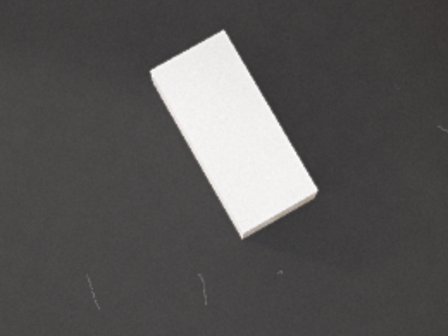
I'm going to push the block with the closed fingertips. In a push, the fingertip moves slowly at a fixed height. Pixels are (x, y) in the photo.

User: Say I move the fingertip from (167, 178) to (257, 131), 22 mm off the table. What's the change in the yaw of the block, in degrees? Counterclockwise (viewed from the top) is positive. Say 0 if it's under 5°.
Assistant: 22
